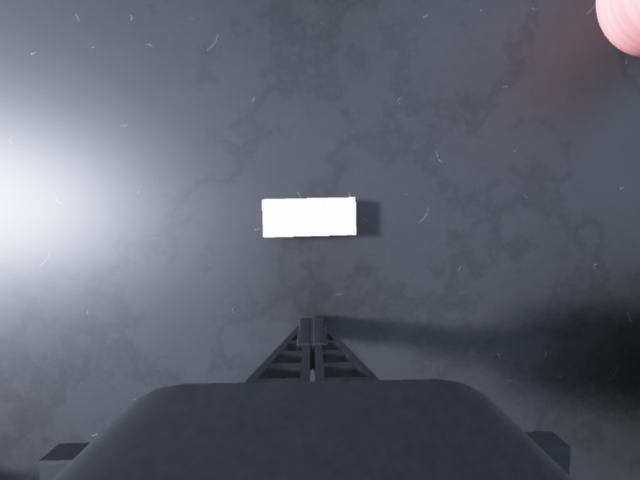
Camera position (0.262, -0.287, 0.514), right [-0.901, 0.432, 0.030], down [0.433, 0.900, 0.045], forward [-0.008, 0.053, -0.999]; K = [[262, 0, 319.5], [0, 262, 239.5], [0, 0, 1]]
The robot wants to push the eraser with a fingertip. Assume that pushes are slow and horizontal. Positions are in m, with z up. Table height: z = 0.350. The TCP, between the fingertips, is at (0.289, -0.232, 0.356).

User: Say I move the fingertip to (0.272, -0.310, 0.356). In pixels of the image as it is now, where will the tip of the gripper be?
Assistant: (281, 200)

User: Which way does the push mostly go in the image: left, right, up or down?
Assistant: up

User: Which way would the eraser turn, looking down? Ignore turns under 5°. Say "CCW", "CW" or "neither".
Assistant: CW

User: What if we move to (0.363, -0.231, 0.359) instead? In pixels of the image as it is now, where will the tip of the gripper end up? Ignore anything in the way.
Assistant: (201, 385)

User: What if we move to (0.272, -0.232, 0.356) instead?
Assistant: (336, 316)

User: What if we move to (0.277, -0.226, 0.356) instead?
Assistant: (334, 329)
